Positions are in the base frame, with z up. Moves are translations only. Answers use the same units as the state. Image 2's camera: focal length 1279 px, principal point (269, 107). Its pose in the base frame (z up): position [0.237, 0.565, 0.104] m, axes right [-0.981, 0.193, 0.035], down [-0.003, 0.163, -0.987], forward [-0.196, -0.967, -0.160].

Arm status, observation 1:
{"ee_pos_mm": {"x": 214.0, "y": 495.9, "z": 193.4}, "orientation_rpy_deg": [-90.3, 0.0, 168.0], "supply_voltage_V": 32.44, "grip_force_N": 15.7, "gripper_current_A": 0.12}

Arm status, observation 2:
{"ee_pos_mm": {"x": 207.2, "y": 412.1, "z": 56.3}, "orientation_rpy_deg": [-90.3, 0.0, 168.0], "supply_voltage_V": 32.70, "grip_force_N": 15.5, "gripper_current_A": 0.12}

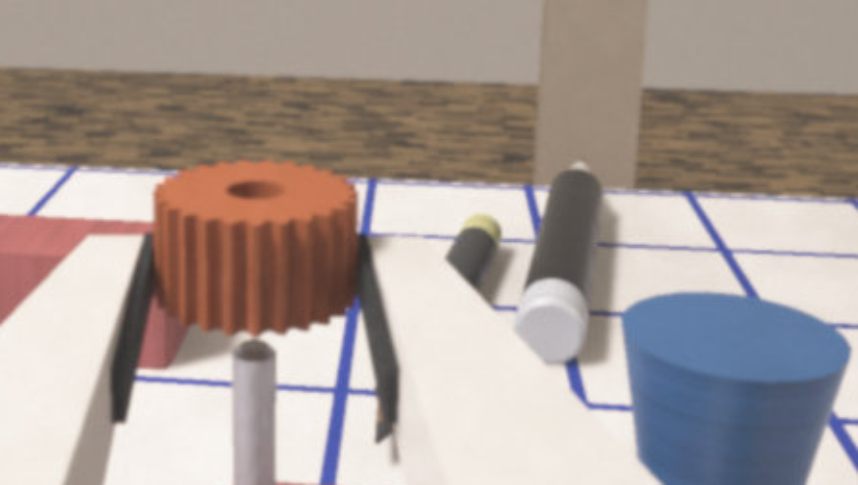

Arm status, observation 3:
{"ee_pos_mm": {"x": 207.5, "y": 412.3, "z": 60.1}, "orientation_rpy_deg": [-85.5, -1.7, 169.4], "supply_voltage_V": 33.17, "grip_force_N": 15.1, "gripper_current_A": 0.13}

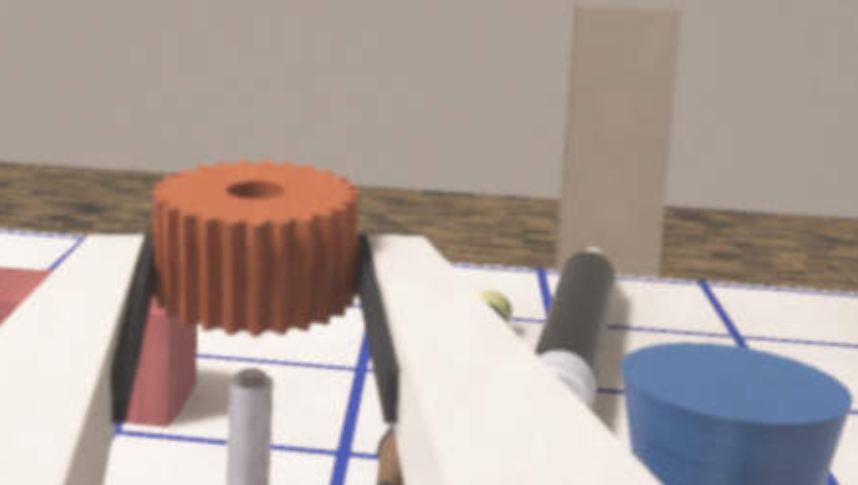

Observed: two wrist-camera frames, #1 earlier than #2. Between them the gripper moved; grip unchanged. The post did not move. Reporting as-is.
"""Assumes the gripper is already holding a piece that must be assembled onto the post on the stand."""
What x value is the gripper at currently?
207.5 mm
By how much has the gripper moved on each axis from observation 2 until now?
{"x": 0.3, "y": 0.2, "z": 3.8}
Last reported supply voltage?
33.17 V
